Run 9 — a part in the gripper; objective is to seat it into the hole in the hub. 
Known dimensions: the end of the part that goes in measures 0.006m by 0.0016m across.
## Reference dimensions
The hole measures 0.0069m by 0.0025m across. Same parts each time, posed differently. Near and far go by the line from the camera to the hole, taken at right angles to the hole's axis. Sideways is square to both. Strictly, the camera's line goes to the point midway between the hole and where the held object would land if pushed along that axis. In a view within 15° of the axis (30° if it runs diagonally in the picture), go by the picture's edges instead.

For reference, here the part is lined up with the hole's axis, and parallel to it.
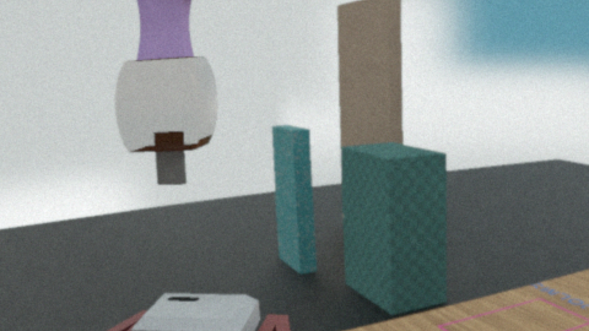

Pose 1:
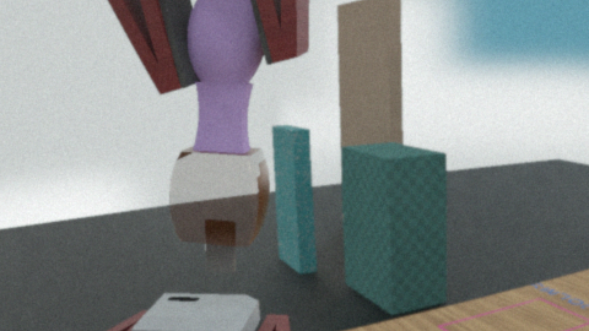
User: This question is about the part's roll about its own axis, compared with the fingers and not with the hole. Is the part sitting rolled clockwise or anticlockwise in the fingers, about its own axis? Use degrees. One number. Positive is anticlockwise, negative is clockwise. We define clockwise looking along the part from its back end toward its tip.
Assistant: 1
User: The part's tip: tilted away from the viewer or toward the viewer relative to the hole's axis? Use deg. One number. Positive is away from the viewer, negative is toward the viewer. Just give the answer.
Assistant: 2
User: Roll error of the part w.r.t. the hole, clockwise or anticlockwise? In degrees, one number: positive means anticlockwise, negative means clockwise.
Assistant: 0
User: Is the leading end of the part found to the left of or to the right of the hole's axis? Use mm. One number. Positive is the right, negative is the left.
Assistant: 7.9
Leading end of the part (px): (220, 271)

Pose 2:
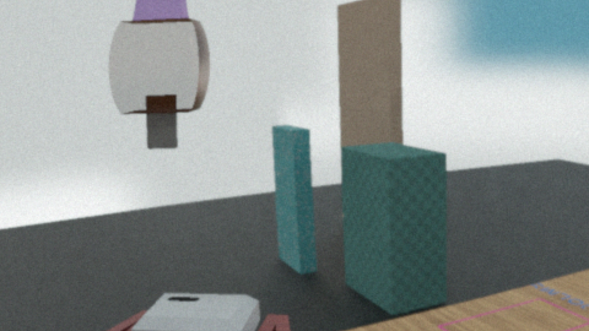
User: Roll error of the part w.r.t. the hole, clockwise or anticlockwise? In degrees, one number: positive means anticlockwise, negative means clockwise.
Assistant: 6
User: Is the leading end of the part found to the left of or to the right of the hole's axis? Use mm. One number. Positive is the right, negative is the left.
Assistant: -1.4
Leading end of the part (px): (162, 148)

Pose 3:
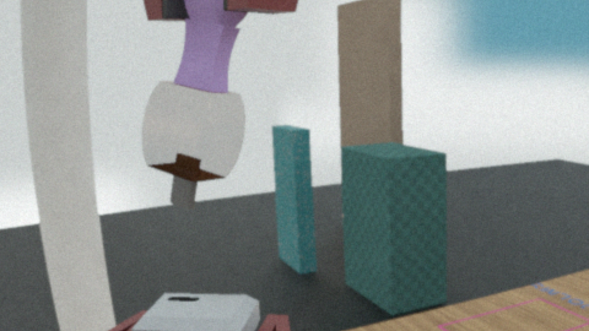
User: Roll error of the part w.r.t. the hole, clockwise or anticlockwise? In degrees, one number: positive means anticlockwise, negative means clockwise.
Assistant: -22
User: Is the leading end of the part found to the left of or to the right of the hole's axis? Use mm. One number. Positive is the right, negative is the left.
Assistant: 1.5
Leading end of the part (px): (181, 205)

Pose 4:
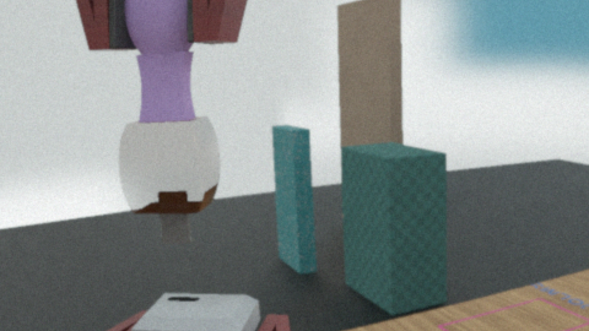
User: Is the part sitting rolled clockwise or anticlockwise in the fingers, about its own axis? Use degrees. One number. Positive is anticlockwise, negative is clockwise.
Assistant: -1
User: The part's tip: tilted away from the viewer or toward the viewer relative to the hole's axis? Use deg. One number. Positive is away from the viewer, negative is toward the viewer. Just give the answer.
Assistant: 0
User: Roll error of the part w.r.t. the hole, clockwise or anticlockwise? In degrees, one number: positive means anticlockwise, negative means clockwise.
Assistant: 0
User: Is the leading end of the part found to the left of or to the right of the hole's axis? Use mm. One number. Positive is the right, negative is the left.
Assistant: -0.1
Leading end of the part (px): (176, 242)

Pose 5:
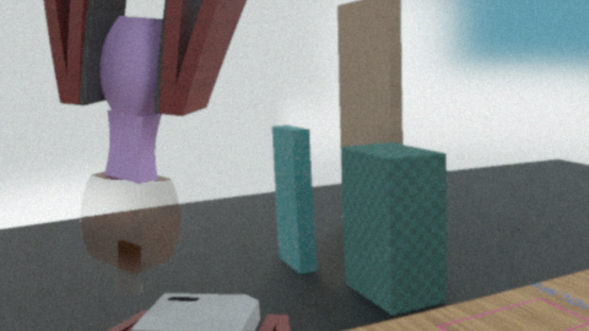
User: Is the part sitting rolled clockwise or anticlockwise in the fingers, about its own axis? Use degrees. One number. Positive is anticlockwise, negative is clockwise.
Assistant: -20
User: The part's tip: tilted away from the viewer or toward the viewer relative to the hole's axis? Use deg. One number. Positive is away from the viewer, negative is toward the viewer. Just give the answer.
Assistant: 5
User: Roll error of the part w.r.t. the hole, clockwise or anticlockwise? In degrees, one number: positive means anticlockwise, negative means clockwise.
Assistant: -20
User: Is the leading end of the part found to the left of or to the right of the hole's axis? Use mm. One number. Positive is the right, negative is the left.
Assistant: -10.7
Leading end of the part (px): (129, 290)

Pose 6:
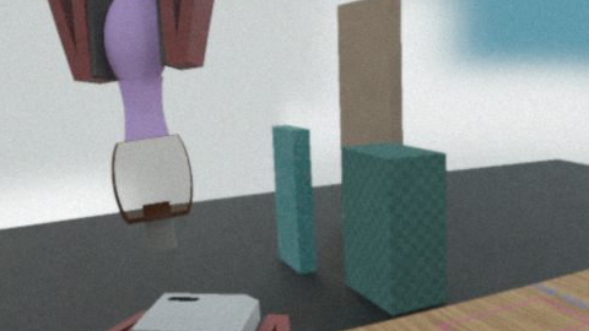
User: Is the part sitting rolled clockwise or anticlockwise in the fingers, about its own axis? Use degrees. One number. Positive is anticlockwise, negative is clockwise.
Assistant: 18
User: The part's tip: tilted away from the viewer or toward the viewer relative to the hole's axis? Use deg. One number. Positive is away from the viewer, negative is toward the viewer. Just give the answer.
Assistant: -6
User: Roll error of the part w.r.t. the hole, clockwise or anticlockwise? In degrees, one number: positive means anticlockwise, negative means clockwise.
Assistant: 22
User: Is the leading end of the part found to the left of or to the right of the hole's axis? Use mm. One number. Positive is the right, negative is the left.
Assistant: -3.0
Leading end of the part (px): (163, 249)

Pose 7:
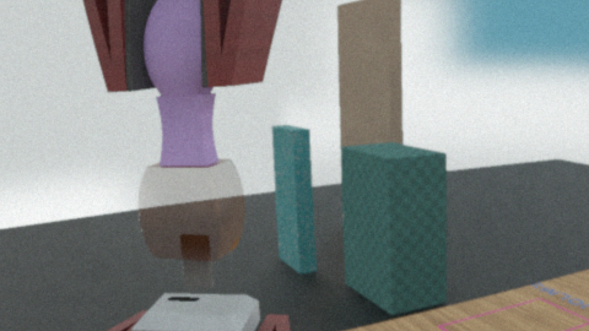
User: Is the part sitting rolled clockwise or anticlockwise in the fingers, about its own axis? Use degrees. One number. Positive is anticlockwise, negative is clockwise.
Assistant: 0
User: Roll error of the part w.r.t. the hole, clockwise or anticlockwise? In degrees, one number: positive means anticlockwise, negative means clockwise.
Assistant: -8
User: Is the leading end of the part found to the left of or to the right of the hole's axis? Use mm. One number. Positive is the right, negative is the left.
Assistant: 3.4
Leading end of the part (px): (199, 286)
